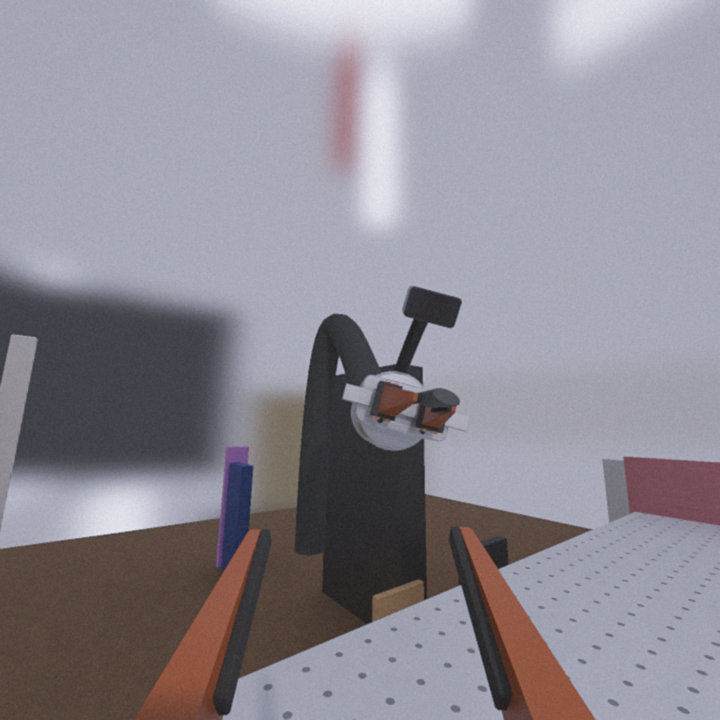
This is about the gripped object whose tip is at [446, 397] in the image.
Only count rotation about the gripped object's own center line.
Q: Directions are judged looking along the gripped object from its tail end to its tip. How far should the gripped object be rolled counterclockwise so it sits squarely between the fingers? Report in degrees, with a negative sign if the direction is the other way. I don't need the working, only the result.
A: -8

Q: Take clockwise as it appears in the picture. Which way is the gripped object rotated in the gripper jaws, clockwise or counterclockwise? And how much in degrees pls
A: 8° clockwise
